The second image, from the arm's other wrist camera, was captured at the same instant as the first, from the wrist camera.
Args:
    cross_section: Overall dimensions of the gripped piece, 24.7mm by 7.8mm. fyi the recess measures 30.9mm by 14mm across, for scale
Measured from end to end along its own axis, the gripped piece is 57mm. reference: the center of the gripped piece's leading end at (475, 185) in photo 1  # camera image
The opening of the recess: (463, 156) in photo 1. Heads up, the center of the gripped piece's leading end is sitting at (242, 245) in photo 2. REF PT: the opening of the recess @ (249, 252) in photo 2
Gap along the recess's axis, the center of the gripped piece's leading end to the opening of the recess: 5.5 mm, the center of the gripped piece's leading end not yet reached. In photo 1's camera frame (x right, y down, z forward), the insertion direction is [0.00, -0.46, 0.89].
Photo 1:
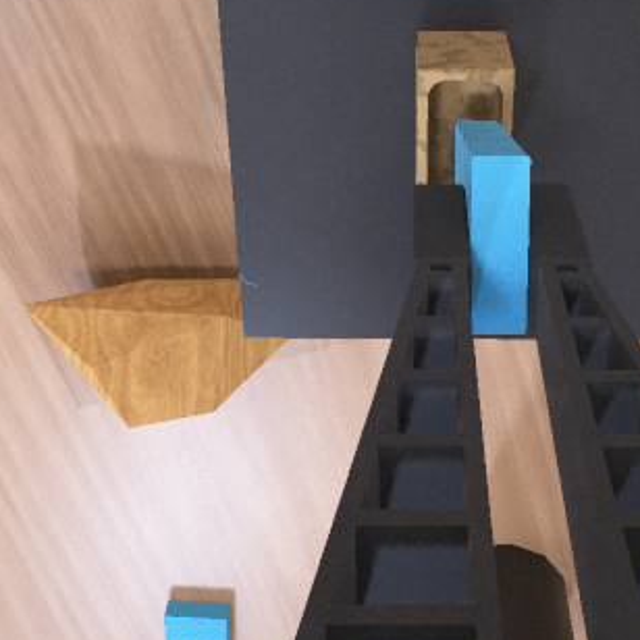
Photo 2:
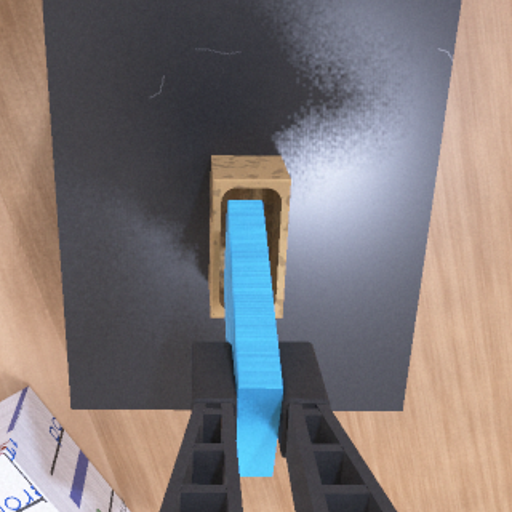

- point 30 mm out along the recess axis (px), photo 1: (471, 231)
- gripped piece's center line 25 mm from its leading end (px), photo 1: (484, 207)
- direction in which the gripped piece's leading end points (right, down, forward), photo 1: [0.00, -0.17, 0.98]
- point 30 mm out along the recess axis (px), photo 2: (258, 301)
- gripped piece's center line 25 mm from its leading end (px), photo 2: (247, 317)
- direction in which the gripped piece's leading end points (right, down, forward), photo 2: [0.00, -0.71, 0.71]
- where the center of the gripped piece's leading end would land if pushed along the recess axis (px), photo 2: (241, 238)
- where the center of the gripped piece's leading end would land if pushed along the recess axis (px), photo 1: (474, 173)
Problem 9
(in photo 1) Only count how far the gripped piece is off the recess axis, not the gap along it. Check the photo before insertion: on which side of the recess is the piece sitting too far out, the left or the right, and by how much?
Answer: The right, 1.6 mm
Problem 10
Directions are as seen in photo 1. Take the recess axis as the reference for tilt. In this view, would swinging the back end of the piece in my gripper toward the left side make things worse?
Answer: No
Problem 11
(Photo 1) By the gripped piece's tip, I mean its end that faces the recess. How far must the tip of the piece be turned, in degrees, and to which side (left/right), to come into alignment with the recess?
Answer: 2.1 degrees, right
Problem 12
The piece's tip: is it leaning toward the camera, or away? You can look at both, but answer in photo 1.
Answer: away
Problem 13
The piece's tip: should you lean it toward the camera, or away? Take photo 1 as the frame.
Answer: toward
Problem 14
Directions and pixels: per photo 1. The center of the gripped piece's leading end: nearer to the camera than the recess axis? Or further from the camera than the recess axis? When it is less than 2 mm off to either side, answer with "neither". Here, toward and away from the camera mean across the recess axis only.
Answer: further
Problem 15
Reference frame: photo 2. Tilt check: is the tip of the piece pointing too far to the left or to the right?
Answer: right
